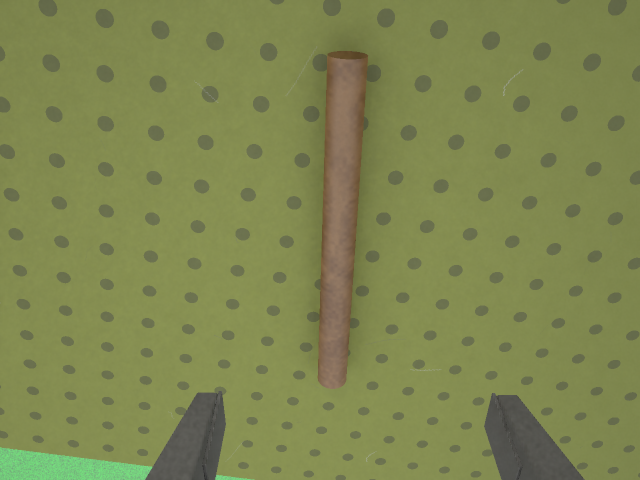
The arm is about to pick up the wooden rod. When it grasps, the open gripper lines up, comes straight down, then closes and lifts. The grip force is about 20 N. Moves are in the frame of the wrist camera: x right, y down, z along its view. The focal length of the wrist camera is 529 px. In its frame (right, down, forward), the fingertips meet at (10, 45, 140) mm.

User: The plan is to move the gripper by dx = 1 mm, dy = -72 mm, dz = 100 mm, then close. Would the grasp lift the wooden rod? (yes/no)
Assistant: no
